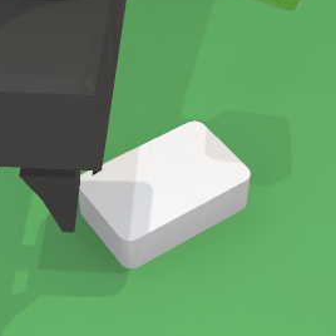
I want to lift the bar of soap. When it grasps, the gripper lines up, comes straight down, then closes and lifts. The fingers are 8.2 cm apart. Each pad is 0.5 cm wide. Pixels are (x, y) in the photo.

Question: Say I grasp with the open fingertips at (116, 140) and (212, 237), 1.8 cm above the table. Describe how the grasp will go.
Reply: It's held firmly, and lifts cleanly.
